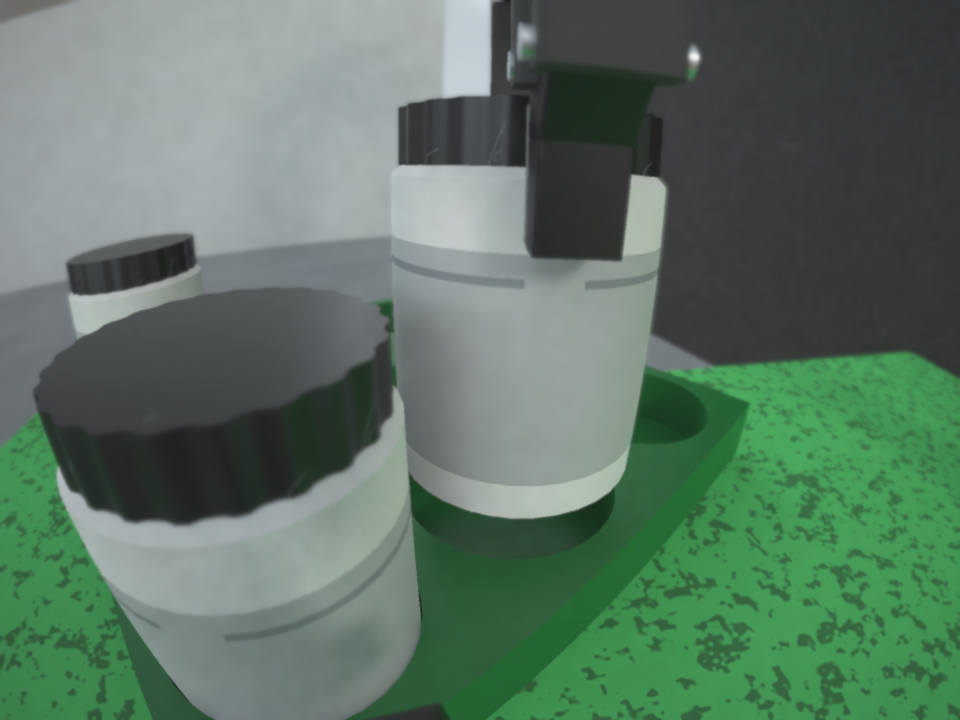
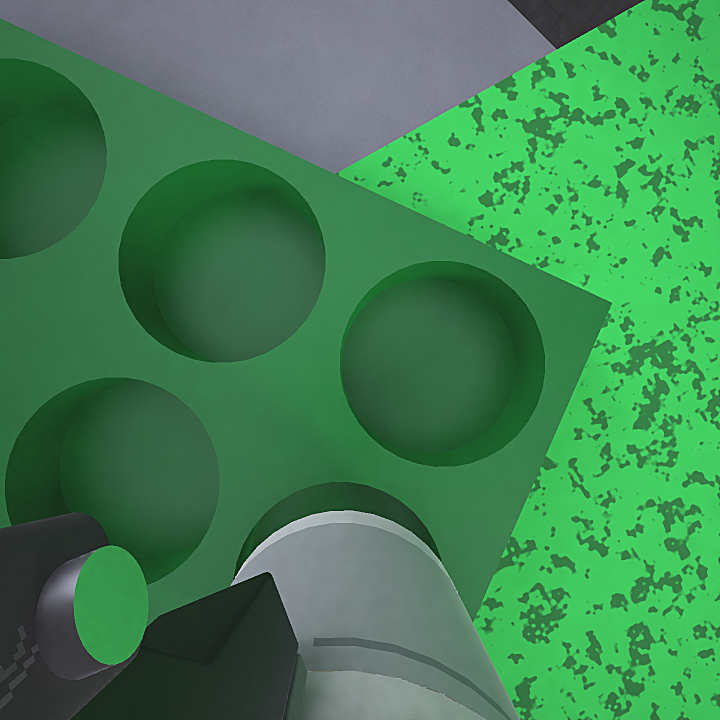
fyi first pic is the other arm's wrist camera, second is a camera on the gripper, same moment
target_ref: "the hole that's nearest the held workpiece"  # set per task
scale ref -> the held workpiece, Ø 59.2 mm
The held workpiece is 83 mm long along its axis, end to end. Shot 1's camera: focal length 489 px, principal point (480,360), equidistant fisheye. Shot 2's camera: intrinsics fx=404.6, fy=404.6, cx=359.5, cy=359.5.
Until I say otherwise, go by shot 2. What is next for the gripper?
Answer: Shift the held workpiece 1.4 mm left and 2.5 mm toward the camera. Then slide it straight in.
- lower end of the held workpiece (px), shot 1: (514,449)
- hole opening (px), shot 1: (509,482)
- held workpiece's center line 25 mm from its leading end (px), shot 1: (519,362)
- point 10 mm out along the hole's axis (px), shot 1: (511,454)
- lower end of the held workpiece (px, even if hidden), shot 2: (342,628)
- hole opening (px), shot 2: (339,589)
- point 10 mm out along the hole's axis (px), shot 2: (338,609)
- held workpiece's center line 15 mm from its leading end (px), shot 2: (341,672)
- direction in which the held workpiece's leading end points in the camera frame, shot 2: [-0.02, 0.05, 1.00]
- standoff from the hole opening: 13.5 mm
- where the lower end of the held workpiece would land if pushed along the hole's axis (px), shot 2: (343,598)
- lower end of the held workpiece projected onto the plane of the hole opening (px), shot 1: (511,489)
